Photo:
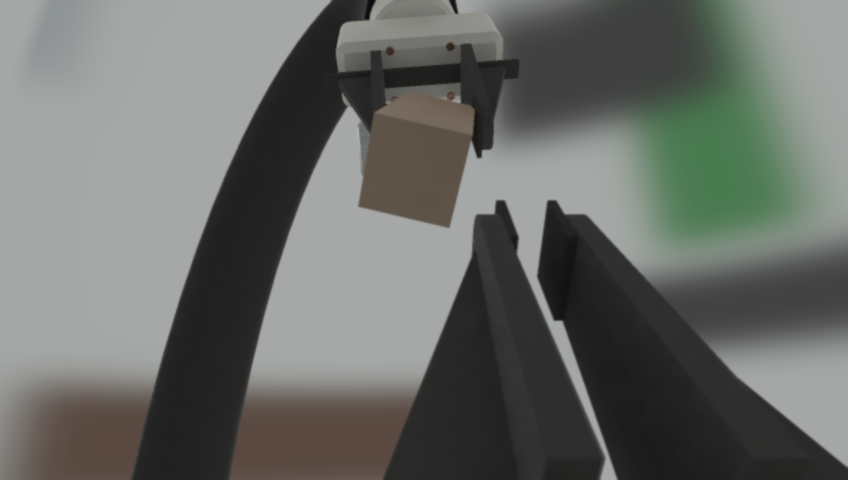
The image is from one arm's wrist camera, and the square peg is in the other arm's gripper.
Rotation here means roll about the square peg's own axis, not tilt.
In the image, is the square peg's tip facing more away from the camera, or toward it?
toward
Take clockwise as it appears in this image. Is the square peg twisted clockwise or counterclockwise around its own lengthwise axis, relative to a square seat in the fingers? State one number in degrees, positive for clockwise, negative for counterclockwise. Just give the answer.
15.9
